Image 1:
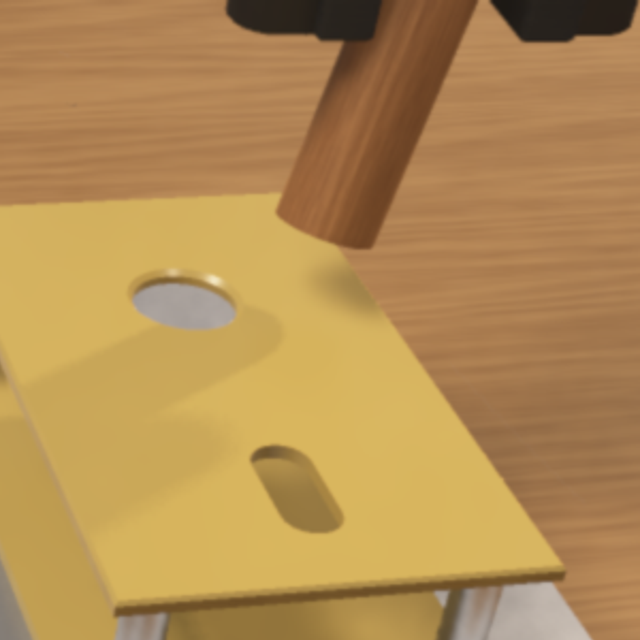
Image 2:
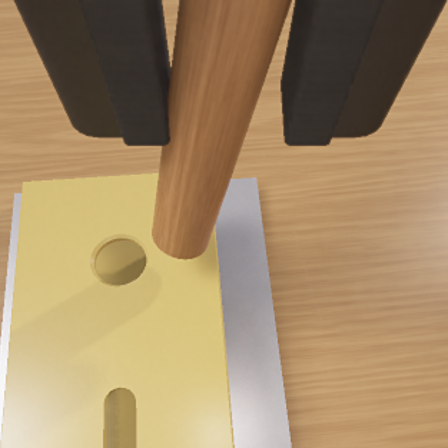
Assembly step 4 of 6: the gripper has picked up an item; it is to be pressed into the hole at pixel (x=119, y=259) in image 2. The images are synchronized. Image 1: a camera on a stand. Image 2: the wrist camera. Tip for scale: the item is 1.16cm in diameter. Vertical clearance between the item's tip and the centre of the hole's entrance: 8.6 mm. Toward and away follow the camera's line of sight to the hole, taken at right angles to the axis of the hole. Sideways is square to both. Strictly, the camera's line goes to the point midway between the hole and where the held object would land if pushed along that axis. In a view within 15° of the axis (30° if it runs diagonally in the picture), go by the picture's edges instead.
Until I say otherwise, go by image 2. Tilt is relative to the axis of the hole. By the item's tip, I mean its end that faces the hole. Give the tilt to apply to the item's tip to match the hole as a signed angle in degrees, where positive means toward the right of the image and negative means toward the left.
+17°

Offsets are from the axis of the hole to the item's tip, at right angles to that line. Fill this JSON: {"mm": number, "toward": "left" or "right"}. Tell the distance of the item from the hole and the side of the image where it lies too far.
{"mm": 14.0, "toward": "right"}

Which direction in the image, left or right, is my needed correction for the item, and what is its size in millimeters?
Left, 14.0 mm

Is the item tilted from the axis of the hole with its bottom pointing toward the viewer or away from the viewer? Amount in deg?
Toward, 4°

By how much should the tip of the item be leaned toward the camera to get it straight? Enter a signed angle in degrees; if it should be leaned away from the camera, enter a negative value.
-4°
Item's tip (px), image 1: x=324, y=228
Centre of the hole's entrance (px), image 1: x=185, y=298
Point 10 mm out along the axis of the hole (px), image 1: x=199, y=220
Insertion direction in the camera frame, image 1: [-0.05, 0.77, 0.64]
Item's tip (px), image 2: x=180, y=236
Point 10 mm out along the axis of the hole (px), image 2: x=105, y=234
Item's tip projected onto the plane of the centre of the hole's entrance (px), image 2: x=184, y=257
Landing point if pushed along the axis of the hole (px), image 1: x=309, y=294

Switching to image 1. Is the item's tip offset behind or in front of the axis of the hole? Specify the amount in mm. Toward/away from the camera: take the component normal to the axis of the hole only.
Behind, 5.6 mm

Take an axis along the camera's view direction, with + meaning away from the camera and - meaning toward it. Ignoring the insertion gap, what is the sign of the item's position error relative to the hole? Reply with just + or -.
+

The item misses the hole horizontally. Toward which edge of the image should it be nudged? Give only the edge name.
left

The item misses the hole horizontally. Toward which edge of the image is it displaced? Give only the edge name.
right
